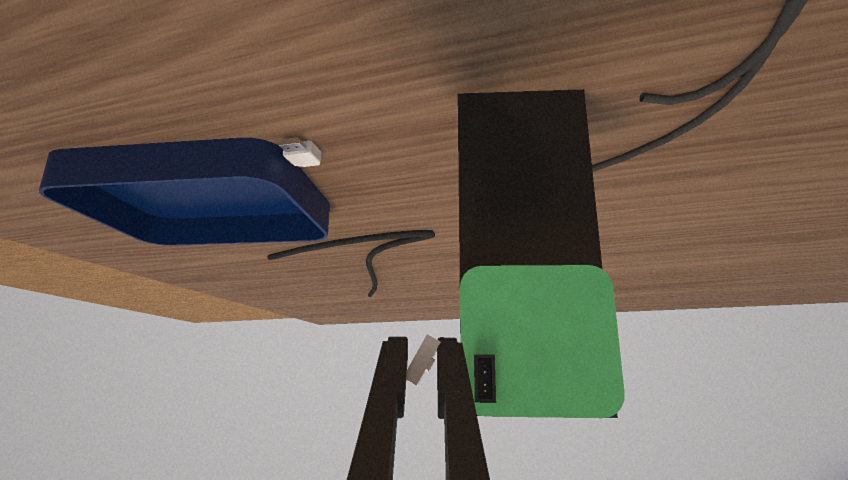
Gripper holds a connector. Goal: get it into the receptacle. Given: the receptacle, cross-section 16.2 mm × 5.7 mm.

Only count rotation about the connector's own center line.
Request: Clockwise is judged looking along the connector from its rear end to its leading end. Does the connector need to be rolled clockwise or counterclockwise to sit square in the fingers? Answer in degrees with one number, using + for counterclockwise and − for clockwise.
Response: 28.6
